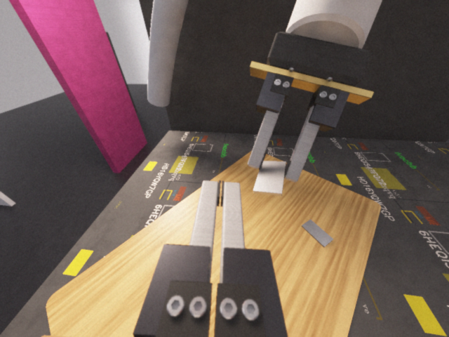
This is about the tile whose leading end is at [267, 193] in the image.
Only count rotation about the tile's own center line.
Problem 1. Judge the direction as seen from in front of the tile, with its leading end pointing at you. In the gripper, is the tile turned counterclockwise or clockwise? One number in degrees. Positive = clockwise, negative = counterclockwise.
-23
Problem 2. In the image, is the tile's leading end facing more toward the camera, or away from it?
toward
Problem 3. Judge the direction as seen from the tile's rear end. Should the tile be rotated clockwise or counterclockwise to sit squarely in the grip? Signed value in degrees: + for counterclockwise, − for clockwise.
23
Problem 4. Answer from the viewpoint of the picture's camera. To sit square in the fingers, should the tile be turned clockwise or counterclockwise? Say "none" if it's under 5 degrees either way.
clockwise
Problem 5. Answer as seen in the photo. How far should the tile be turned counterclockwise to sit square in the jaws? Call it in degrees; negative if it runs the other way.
-23
